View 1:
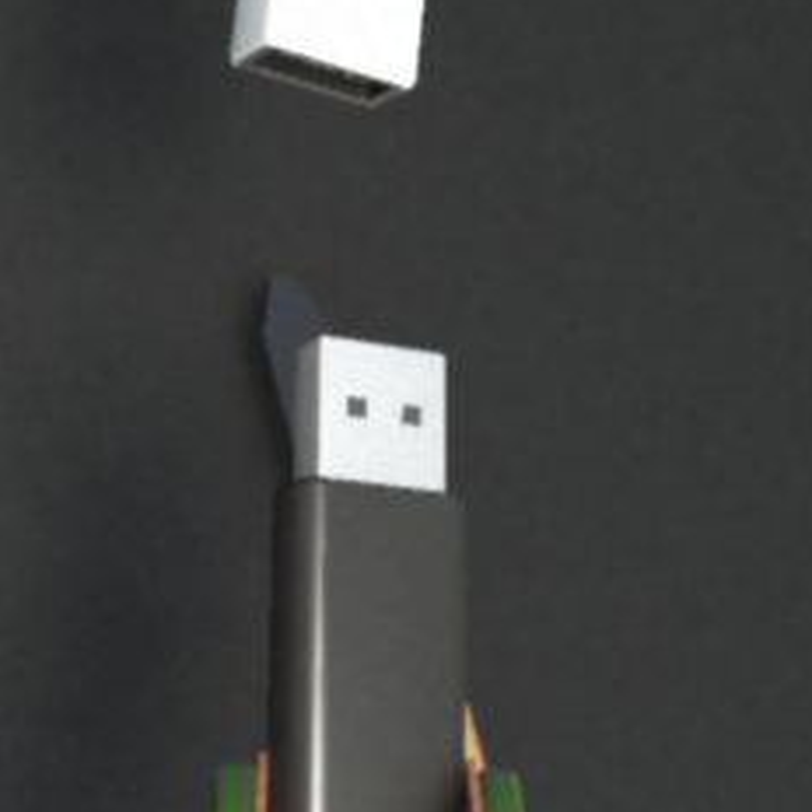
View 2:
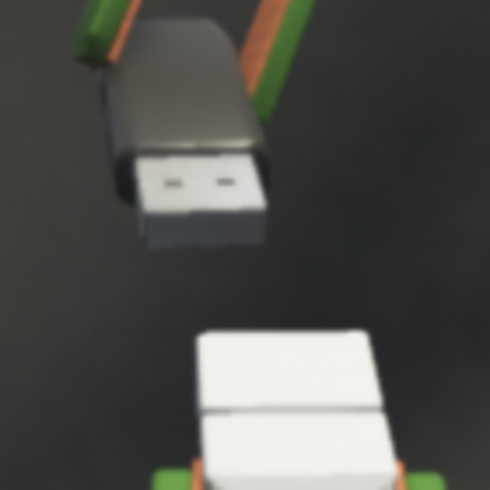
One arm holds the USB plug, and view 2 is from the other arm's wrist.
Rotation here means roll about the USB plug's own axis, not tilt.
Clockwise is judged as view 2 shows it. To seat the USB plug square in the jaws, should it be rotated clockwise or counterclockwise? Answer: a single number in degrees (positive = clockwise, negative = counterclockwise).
29
